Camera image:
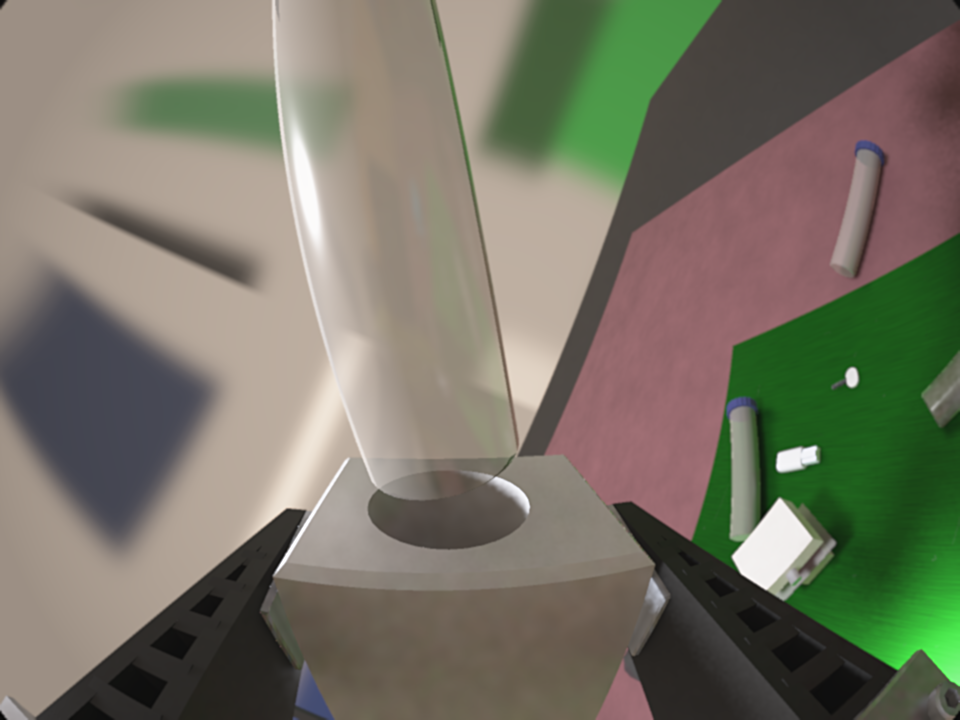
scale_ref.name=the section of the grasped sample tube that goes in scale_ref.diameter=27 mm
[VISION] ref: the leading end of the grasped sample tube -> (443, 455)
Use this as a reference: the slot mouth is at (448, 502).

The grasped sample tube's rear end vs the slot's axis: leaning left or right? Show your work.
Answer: Tip at (443, 455)
50 mm back along its center line: (376, 159)
If it were straight, that would be at (445, 168)
The difference has a component of 64.8 px left
At about 6.21 px/mm, that's 64.8 / 6.21 = 10.4 mm
Its rear end leans asin(10.4 / 50) = 12° that way, so its tip points right
Final answer: left
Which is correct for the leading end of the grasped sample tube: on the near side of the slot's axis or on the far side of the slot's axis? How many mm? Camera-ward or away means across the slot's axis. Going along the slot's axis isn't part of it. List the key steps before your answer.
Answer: Tip at (443, 455), slot at (448, 502)
Gap along the axis ≈ 9.2 mm
Pushed straight in, it lands at (444, 500)
Its miss has a component of 2.2 px to the far side
Scale that way ≈ 2.59 px/mm
Offset = 2.2 / 2.59 = 0.8 mm
Final answer: far side, 0.8 mm
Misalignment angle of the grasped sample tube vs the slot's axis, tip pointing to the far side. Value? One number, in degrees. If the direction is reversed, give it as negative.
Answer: 10
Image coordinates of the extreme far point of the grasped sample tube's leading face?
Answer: (441, 424)
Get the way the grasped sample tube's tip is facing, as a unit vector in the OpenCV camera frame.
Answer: [0.18, 0.93, 0.31]
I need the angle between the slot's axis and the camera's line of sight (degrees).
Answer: 61°
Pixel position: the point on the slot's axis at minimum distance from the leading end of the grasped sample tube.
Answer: (447, 456)
